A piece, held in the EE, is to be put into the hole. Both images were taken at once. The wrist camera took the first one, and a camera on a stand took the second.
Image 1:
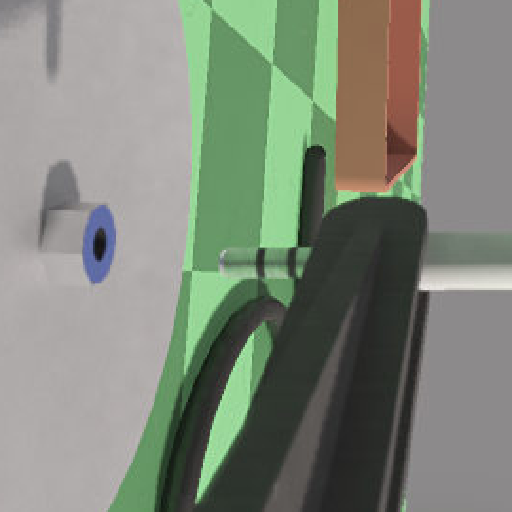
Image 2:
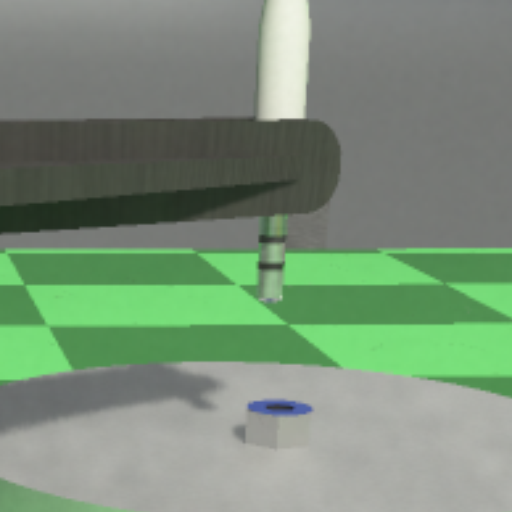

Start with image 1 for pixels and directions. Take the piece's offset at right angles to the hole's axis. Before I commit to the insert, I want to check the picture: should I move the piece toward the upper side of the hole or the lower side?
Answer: Move it toward the upper side in the picture.

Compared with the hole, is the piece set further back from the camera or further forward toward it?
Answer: Further forward

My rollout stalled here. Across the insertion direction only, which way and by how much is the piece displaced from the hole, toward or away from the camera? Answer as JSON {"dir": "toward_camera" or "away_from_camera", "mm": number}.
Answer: {"dir": "toward_camera", "mm": 3}

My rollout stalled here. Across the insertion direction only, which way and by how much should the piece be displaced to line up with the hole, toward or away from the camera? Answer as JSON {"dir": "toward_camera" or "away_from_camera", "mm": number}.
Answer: {"dir": "away_from_camera", "mm": 3}

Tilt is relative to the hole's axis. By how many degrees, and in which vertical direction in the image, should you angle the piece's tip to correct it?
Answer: 2° up

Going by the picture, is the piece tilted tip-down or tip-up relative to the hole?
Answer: tip-down
